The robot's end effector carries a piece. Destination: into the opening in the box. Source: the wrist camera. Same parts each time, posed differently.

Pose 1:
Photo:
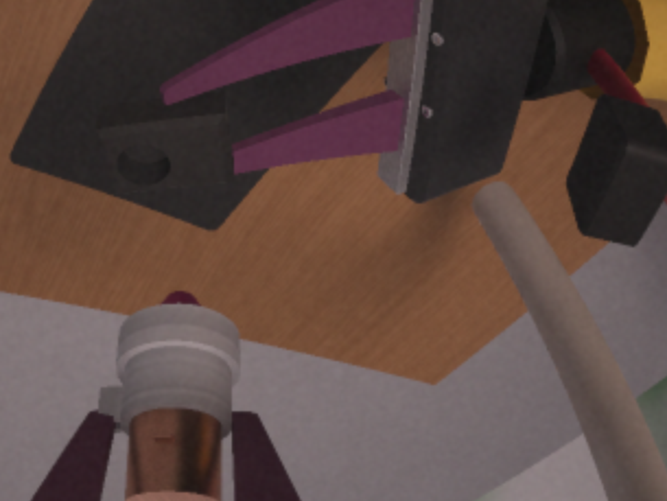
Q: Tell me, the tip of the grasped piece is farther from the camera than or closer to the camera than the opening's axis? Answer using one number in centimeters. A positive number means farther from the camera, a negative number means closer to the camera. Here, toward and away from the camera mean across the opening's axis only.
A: -0.24

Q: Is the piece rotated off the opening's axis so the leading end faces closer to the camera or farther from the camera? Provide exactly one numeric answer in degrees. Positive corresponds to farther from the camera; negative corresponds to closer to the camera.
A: -1
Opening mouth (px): (143, 165)

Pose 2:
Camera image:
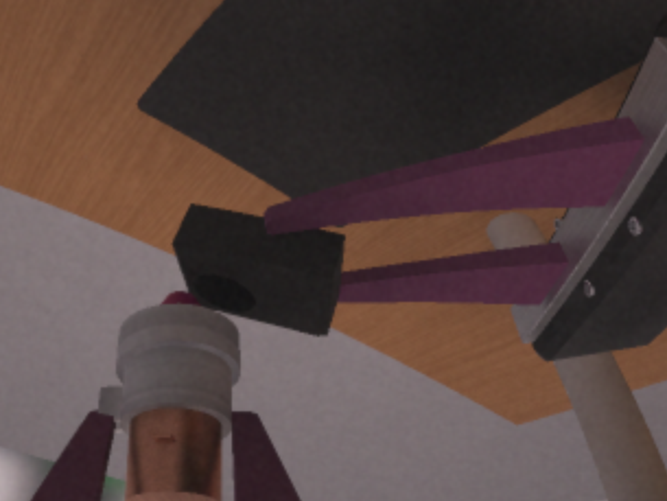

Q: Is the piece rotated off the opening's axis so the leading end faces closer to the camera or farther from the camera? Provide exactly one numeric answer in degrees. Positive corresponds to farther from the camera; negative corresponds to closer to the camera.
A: 12
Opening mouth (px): (224, 293)
